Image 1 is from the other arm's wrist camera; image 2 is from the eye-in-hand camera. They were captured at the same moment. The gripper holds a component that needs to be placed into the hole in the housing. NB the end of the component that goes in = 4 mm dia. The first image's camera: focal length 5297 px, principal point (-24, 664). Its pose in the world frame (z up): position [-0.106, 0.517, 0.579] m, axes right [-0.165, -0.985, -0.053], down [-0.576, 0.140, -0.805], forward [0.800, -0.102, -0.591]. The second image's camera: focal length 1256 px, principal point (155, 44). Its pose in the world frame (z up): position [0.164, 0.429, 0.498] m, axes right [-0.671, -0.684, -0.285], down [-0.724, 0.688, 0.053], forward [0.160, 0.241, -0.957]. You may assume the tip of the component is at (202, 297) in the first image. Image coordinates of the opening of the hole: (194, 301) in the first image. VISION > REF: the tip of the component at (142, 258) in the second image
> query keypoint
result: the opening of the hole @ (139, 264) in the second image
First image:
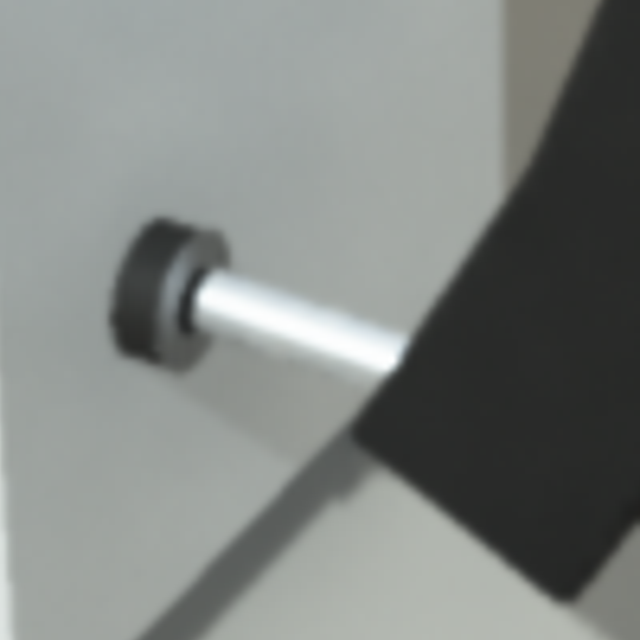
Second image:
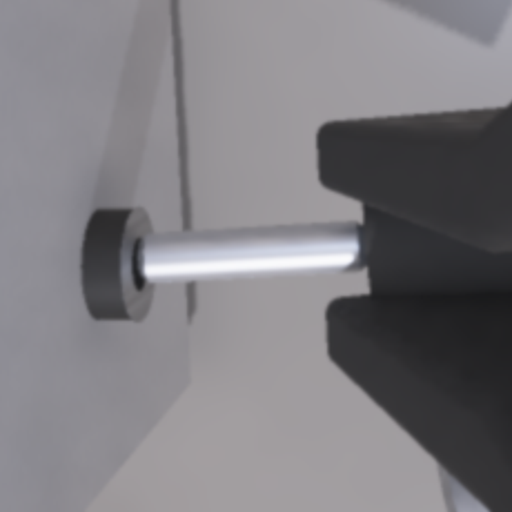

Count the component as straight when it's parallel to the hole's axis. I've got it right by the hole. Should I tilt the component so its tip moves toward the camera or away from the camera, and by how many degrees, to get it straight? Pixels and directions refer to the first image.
Tip away from the camera, 6°
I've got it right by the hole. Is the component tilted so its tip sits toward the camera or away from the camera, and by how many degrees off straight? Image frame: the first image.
Tip toward the camera, 6°
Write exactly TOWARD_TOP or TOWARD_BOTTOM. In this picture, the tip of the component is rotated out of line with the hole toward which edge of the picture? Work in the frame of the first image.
TOWARD_TOP
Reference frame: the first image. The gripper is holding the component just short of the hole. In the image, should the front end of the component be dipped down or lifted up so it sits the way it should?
down
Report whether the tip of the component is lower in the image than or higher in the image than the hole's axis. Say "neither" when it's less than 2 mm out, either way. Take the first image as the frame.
neither
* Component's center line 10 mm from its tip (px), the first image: (346, 348)
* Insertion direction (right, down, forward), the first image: [-0.85, -0.27, 0.45]
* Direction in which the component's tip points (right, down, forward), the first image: [-0.87, -0.34, 0.36]
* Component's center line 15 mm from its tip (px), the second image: (328, 247)
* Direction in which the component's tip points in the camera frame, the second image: [-0.98, 0.09, 0.18]
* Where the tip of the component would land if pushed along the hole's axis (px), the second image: (138, 258)
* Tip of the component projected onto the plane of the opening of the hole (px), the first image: (197, 296)
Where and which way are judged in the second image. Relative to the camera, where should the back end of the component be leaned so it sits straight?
Toward the camera
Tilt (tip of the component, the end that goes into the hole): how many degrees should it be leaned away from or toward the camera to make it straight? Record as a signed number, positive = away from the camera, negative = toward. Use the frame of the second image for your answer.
6°
